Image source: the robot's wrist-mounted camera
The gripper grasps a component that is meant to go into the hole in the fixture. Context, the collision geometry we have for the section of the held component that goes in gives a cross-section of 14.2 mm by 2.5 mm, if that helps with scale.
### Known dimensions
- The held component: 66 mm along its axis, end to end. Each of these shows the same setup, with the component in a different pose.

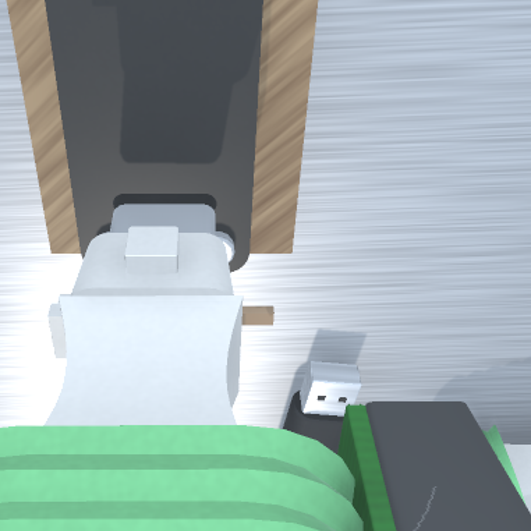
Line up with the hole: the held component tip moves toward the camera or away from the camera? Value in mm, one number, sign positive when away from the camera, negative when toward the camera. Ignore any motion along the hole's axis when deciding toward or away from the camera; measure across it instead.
2.3

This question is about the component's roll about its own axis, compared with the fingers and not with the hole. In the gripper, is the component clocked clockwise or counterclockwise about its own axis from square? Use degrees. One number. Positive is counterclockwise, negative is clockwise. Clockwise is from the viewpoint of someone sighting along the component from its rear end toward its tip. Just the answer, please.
0.0

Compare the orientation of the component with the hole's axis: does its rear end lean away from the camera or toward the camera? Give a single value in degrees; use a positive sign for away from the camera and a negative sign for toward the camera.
-1.5

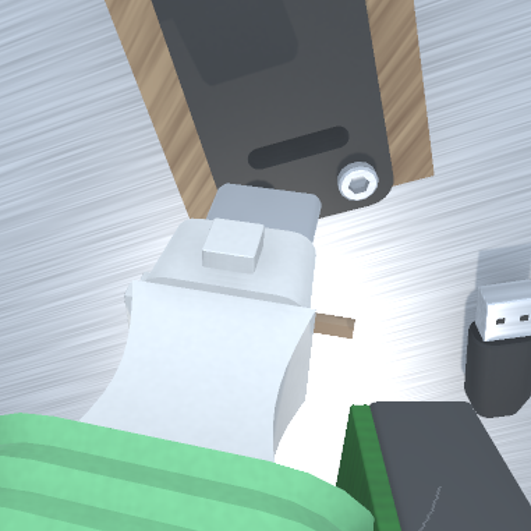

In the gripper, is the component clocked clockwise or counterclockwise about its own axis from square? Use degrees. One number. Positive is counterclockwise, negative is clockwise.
1.7

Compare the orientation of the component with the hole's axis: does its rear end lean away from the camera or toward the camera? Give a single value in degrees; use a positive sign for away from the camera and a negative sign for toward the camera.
0.7

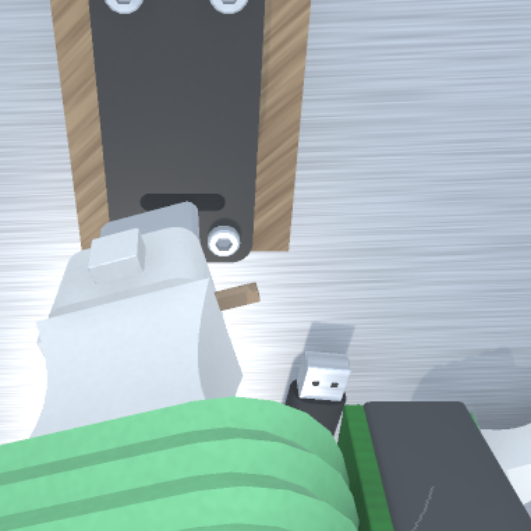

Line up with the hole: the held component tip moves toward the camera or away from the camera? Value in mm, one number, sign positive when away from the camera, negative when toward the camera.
11.5

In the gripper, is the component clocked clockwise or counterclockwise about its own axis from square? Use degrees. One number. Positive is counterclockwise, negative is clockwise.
15.8

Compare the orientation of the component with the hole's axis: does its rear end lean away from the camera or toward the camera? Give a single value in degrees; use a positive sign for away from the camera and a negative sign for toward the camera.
-0.4

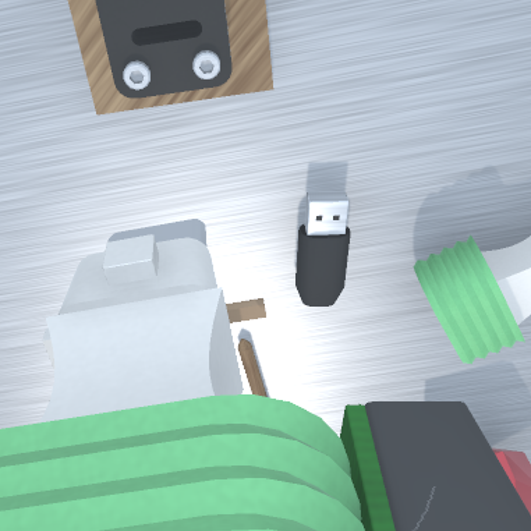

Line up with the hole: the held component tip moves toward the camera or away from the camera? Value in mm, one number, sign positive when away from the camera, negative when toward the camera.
-7.7

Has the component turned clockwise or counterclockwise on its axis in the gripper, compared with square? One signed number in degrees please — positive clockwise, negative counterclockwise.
-10.8

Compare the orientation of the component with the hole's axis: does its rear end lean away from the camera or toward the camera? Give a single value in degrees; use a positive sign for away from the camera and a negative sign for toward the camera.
-2.8
